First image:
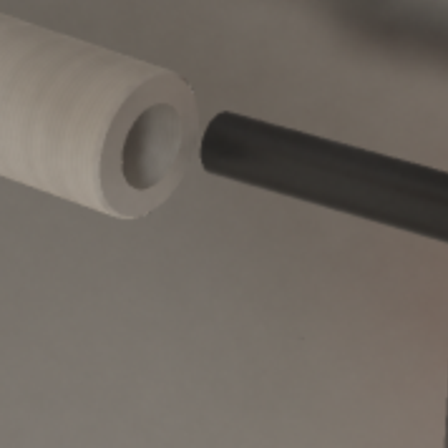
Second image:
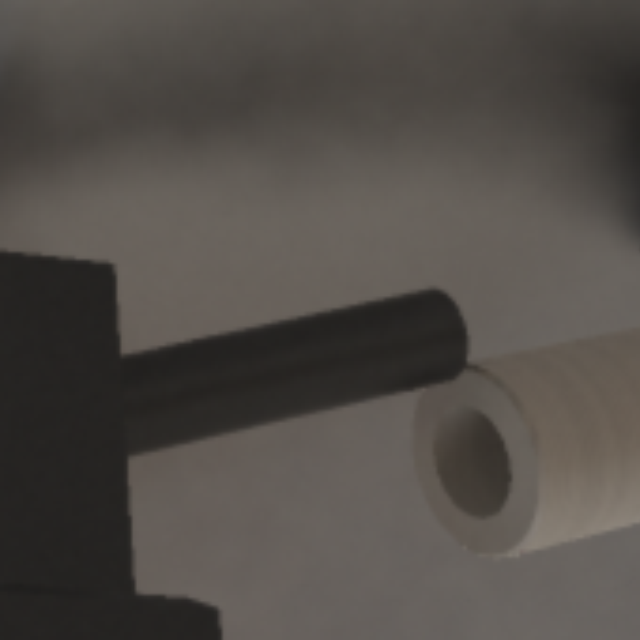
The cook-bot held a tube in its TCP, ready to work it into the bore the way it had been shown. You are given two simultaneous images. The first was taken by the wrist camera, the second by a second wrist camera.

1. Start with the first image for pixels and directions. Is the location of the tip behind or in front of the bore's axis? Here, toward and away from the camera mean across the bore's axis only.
Behind

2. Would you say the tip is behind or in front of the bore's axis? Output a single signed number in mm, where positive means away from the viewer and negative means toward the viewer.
10.3

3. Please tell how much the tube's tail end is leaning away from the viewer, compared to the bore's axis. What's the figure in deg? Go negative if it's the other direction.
-2.8

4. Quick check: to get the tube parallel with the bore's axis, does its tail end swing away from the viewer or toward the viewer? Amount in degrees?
Away, 2.8 degrees

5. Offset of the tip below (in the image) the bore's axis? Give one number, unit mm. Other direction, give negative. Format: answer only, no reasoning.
-2.8

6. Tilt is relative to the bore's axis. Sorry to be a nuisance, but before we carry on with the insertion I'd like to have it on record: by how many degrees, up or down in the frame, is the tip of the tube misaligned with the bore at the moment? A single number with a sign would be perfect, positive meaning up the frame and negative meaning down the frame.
-2.9°

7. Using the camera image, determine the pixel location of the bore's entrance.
(153, 146)

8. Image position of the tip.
(220, 143)

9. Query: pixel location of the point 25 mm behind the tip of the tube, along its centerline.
(418, 199)

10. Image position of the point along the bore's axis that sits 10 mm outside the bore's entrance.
(239, 177)

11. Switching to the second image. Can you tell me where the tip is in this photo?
(438, 335)

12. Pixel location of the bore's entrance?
(470, 462)

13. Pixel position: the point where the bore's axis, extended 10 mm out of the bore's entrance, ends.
(365, 486)

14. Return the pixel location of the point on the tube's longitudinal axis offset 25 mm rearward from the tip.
(150, 400)

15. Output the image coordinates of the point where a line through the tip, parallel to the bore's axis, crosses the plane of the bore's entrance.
(451, 332)

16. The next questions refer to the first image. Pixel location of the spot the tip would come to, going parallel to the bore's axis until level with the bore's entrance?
(211, 139)

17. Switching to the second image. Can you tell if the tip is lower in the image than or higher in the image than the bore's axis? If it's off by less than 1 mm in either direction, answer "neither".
Higher

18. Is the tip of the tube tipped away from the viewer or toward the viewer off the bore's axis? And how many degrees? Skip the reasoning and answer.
Toward, 3.8 degrees
